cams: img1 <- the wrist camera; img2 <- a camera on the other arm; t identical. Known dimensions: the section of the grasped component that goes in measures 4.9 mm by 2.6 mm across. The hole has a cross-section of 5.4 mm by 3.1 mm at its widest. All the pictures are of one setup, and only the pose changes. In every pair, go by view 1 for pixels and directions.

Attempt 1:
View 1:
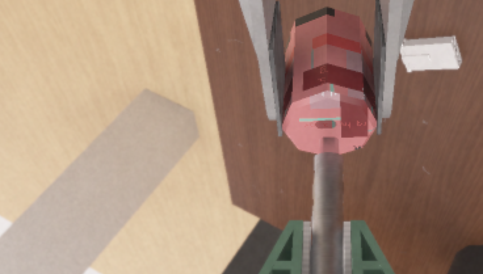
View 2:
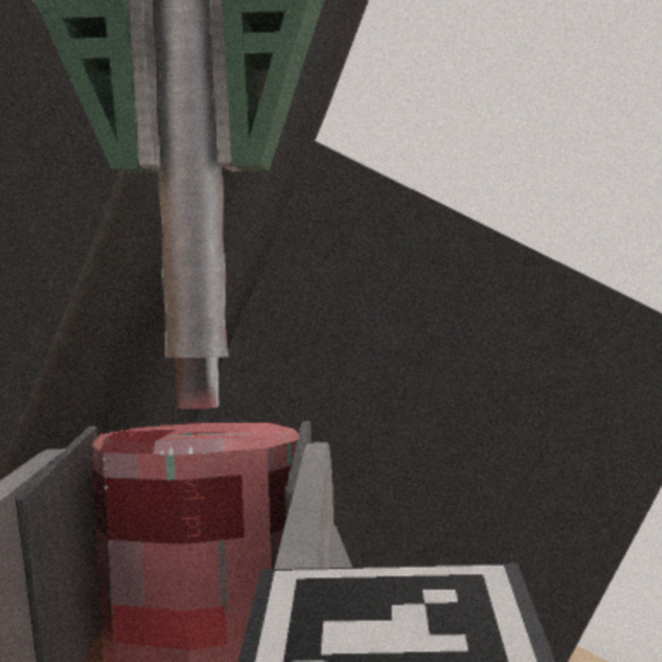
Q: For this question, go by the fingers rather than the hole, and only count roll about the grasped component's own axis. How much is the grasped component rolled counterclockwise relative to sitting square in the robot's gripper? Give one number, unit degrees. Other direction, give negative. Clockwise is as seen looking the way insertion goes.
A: 0.0
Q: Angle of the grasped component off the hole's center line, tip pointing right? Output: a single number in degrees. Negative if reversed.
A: 1.2
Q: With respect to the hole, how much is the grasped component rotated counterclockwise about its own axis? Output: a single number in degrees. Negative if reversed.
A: -2.7
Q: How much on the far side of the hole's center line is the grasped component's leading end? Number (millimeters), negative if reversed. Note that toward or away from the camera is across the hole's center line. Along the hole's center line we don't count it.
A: 2.8
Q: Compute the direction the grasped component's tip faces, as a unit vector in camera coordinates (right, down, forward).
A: [0.02, -0.81, 0.59]

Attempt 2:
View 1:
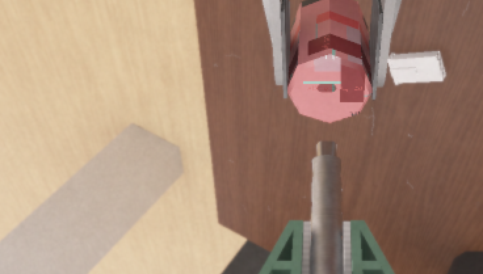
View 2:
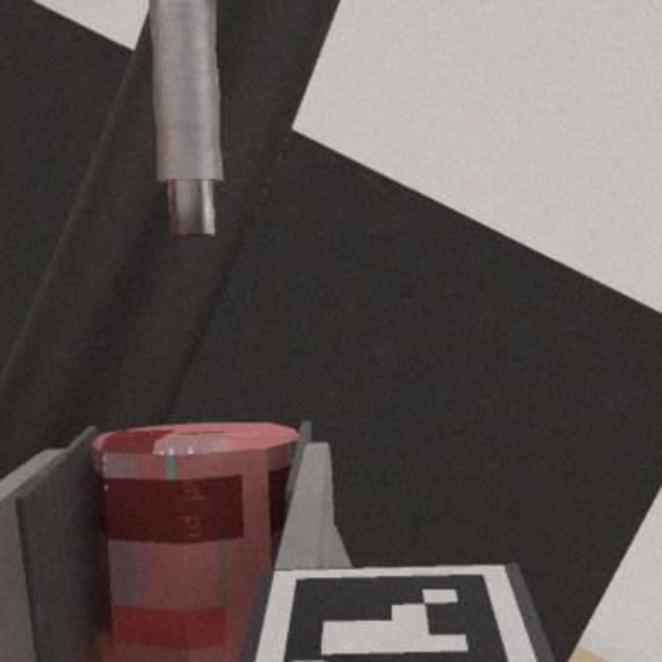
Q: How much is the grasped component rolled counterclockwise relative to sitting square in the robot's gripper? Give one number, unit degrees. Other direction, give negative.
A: 0.0
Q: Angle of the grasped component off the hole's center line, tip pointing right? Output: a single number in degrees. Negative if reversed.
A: 0.0
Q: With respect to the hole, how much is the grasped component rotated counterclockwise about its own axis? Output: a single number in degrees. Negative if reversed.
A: 0.0
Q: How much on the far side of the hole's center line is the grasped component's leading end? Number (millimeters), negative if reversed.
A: 0.0
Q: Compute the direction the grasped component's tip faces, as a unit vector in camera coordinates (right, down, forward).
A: [0.00, -0.77, 0.63]
